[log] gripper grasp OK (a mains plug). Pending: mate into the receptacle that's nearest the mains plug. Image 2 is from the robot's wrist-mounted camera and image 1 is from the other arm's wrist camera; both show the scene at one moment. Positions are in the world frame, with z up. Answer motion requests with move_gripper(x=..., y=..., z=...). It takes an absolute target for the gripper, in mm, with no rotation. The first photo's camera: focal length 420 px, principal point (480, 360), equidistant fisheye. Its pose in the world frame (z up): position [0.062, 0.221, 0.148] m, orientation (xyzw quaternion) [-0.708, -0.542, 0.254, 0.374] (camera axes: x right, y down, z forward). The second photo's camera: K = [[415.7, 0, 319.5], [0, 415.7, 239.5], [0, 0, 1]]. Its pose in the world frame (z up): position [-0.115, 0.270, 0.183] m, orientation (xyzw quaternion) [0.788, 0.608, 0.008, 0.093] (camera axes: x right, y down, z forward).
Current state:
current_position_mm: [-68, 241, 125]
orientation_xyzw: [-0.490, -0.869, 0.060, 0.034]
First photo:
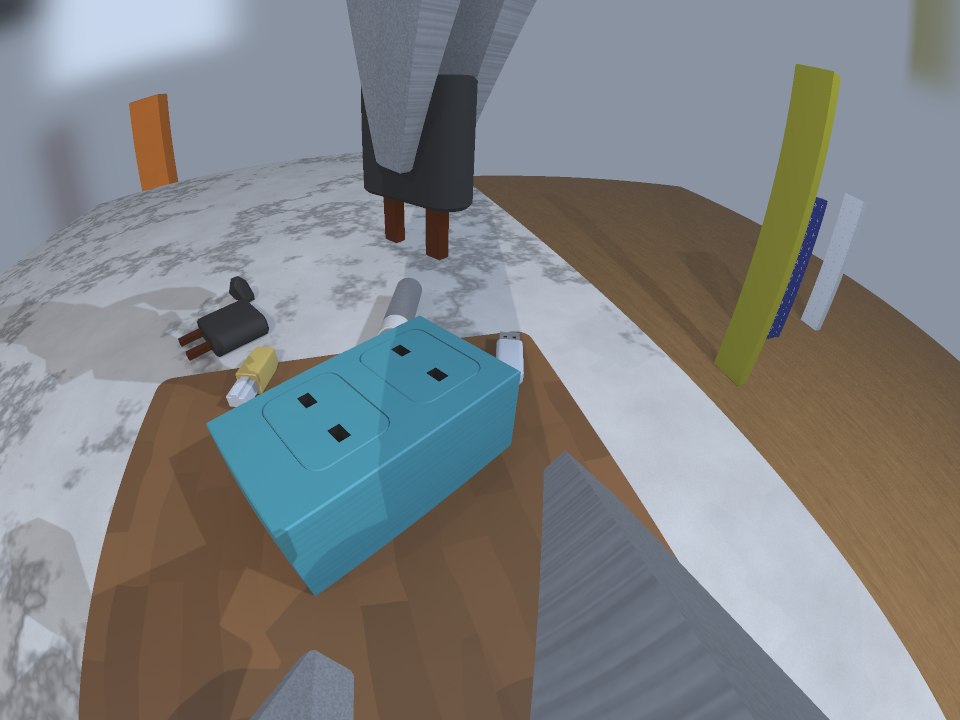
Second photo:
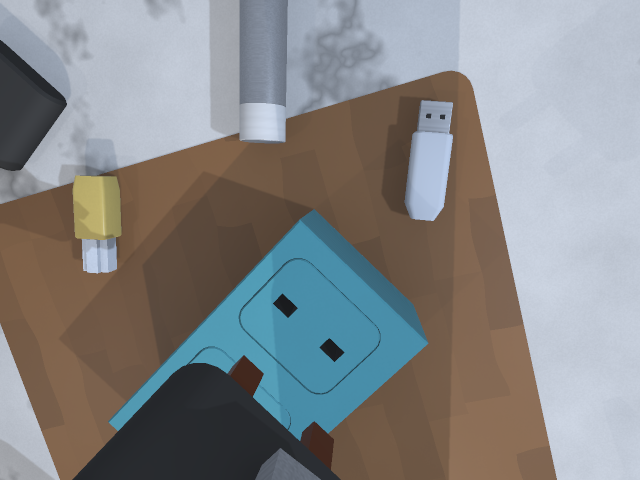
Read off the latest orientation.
[-0.490, -0.869, 0.060, 0.034]
